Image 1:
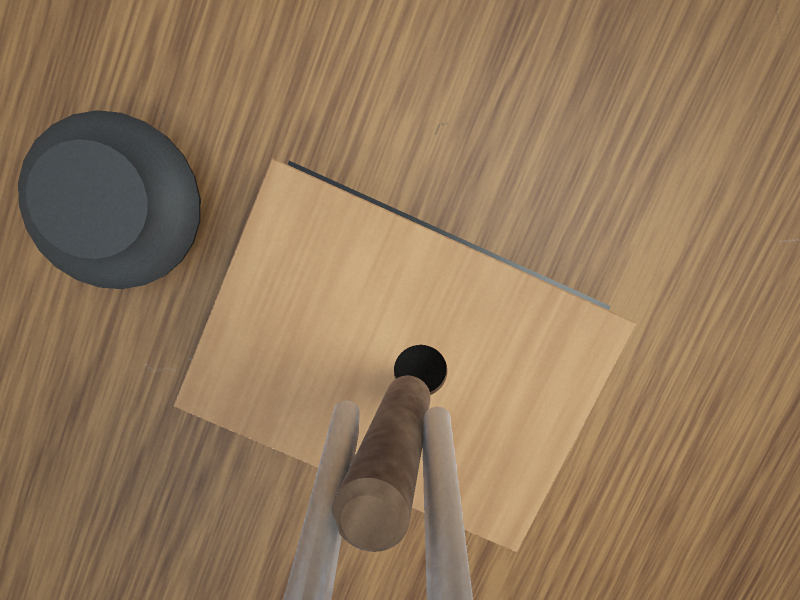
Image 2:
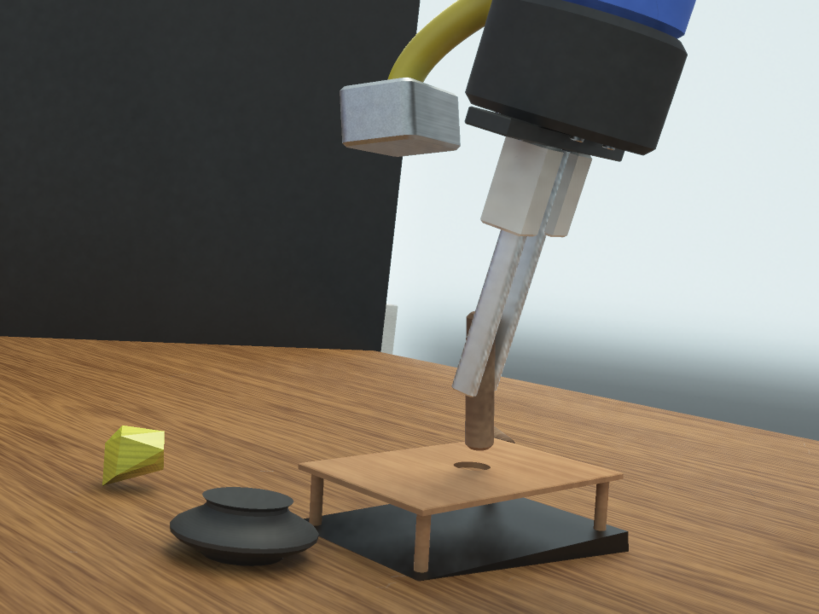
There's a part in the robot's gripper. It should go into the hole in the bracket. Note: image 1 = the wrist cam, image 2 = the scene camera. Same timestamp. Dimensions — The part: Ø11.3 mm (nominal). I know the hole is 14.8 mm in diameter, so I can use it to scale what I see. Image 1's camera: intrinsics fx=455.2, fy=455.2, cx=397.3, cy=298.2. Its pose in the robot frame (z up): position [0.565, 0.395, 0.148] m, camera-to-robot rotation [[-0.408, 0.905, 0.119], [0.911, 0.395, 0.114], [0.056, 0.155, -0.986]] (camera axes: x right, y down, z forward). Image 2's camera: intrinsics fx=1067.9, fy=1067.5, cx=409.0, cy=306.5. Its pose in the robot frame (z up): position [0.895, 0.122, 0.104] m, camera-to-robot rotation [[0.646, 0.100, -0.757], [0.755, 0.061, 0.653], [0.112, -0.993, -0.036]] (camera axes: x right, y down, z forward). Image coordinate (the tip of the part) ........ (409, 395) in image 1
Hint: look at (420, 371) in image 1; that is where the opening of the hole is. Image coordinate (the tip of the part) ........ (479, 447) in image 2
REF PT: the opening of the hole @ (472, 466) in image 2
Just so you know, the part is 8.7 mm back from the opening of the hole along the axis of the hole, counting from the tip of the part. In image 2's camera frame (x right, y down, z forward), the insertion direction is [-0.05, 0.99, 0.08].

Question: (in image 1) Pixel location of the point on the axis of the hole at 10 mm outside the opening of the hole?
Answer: (422, 382)
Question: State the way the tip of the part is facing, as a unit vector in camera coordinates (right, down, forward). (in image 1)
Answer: [0.13, -0.12, 0.98]
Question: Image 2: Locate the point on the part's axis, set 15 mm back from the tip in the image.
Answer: (479, 410)
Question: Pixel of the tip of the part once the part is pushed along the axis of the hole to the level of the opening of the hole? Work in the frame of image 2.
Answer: (477, 469)
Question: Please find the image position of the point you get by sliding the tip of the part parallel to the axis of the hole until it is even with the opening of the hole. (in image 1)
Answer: (408, 384)
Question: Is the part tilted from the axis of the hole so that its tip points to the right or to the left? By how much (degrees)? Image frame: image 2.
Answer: 3° right
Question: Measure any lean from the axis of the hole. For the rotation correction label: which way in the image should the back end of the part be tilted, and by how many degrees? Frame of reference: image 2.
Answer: Right, 3°
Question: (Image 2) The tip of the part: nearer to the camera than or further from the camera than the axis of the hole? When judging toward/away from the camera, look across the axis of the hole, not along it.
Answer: nearer
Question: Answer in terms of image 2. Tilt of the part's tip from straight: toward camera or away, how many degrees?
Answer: Away, 6°
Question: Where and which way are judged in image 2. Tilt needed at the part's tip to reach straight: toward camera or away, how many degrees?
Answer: Toward, 6°
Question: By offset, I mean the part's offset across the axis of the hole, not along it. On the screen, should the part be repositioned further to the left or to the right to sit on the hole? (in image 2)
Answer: It should be repositioned further to the left.
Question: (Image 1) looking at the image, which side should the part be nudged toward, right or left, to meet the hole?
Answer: right
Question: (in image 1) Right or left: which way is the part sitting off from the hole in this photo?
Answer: left
